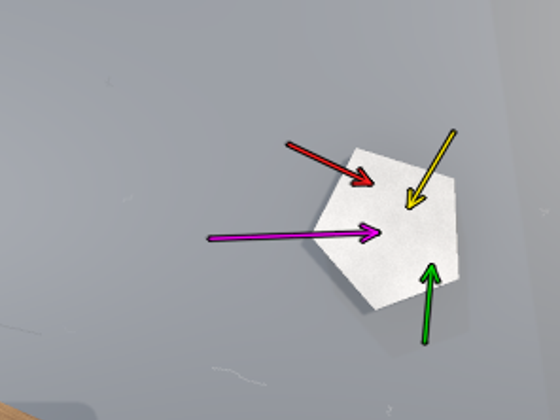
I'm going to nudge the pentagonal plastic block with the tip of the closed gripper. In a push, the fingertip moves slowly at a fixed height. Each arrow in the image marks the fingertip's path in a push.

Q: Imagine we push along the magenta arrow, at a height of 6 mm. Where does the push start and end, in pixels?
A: From (209, 238) to (377, 232)

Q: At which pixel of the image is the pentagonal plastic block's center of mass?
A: (393, 231)

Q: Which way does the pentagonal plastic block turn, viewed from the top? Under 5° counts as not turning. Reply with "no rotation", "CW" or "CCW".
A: no rotation
